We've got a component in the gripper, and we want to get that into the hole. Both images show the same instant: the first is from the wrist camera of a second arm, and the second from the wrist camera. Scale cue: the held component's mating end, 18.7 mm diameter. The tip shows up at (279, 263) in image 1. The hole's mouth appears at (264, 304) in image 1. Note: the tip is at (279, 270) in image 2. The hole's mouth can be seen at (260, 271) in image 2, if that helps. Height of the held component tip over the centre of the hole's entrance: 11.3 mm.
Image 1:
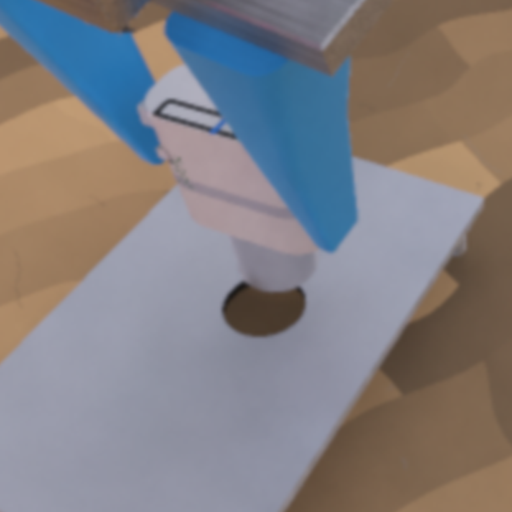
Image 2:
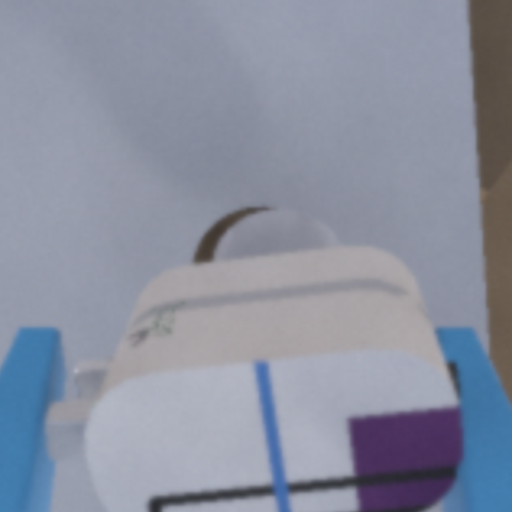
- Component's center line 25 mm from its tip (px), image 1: (260, 183)
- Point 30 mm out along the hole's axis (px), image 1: (245, 214)
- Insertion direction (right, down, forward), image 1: [0.00, 0.68, 0.73]
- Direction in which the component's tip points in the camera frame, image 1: [0.04, 0.68, 0.73]
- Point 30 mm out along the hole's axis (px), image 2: (263, 365)
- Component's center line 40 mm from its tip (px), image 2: (274, 419)
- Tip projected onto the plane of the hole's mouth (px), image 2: (278, 239)
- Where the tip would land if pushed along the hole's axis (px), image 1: (285, 296)
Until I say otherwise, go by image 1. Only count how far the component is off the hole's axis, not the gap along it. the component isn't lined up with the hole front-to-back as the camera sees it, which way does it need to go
forward, toward the camera
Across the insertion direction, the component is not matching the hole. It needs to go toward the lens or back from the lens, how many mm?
Toward the lens, 1.5 mm.
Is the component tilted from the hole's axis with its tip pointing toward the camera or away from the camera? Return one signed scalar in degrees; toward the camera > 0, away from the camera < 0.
1
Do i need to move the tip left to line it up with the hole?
Yes
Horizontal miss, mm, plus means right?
5.3 mm
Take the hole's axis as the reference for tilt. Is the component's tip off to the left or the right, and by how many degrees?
The right, 2°
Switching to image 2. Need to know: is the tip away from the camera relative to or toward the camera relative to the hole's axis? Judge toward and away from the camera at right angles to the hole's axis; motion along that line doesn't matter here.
Toward
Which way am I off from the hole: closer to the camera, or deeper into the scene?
Closer to the camera.
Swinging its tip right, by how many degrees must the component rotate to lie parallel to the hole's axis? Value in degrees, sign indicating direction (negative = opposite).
-2
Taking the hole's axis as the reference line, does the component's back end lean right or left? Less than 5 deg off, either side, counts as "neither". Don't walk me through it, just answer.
neither
